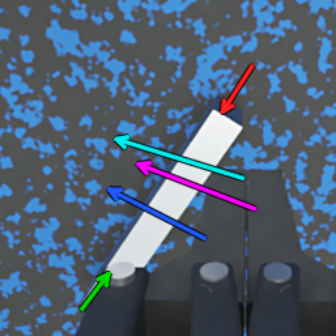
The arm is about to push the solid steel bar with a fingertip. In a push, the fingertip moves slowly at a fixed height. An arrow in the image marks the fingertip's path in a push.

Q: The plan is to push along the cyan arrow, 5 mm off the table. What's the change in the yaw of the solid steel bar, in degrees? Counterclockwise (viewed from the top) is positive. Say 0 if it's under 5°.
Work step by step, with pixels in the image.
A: The push goes from [242, 178] to [116, 139].
In the image, it goes mostly left.
The center of mass is at [160, 209]. Projected to the push's height, it's at [162, 202].
The push's line passes above the center of mass.
Pushing left, above the center of mass, turns it counterclockwise.
Answer: 46
